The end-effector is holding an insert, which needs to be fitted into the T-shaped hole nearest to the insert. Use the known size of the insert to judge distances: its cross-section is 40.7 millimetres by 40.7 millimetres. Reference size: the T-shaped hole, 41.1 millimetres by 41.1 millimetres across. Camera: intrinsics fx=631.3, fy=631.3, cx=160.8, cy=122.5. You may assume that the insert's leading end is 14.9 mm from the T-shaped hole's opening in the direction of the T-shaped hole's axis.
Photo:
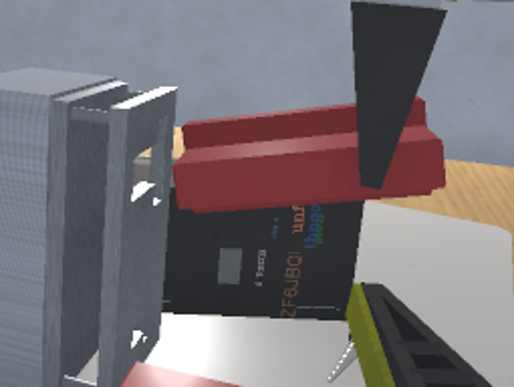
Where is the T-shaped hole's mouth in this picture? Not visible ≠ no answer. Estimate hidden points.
(150, 168)

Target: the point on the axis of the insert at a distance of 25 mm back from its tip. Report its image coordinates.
(240, 169)

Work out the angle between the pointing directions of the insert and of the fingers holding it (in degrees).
76

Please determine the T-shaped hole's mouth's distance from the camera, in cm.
27.9 cm

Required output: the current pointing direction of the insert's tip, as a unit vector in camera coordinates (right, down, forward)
[-0.97, 0.11, 0.23]

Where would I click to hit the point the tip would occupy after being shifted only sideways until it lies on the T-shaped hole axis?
(182, 173)

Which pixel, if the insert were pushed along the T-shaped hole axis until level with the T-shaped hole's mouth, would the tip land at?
(150, 170)

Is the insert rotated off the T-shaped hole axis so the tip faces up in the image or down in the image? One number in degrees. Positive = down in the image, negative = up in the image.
14

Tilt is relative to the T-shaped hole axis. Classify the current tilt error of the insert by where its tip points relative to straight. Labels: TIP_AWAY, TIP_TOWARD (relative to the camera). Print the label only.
TIP_TOWARD

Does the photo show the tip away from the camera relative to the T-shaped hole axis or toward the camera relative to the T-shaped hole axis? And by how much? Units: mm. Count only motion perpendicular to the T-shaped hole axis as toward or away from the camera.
Unclear from this view: probably between 5.0 mm toward and 8.0 mm away. A closer look or another angle would help.
